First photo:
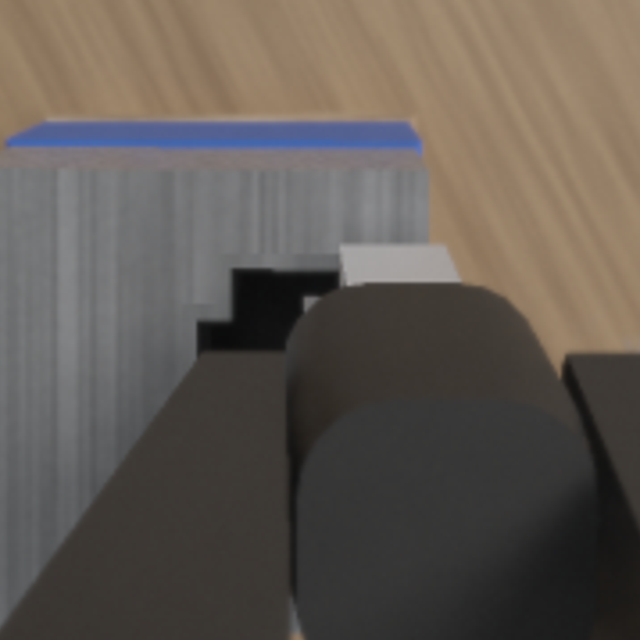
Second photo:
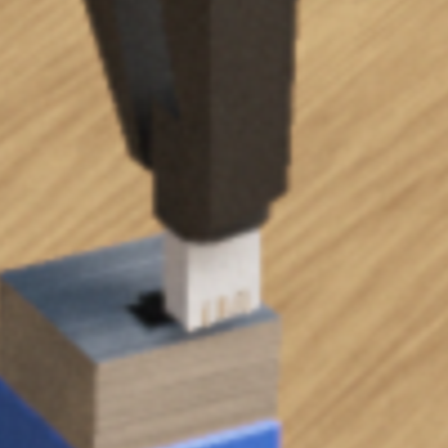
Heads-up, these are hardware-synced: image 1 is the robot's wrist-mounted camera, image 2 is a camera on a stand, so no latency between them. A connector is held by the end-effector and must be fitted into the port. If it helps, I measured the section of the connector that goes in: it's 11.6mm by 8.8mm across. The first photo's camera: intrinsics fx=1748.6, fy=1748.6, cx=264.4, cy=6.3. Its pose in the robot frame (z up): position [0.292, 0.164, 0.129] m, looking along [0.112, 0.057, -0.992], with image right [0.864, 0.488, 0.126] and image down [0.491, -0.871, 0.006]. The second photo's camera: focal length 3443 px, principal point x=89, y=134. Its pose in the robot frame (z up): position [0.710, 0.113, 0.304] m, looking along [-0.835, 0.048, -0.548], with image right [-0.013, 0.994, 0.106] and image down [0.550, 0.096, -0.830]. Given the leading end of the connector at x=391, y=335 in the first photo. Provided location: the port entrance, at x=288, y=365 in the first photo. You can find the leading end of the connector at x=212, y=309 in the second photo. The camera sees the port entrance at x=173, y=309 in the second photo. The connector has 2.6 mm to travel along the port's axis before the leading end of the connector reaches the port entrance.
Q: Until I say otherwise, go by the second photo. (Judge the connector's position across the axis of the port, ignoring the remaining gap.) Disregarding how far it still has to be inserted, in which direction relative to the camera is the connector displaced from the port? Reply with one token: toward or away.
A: toward
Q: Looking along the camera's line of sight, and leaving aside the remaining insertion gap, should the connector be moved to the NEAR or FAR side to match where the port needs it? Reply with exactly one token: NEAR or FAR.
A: FAR
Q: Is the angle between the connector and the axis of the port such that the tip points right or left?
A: Right
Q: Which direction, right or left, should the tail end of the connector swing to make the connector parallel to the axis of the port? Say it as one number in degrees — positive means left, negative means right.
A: -3.2
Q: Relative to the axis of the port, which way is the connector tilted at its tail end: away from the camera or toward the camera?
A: Toward
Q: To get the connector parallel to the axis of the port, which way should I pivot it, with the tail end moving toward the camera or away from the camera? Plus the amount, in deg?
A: Away, 4.2 deg
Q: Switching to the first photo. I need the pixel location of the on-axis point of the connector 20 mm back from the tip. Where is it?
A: x=419, y=444
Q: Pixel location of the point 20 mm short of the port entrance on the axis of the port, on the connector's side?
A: x=280, y=444
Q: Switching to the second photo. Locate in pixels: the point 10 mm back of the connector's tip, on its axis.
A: x=211, y=248
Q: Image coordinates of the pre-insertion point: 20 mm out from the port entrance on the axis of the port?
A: x=179, y=182
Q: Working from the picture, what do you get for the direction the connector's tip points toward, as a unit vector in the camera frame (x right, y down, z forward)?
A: [0.03, 0.87, 0.49]
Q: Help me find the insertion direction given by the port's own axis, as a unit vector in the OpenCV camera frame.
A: [-0.03, 0.90, 0.43]
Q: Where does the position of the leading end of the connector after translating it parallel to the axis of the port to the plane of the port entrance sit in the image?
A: x=211, y=325
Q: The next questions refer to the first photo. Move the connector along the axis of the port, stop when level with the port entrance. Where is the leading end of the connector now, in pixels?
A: x=389, y=327
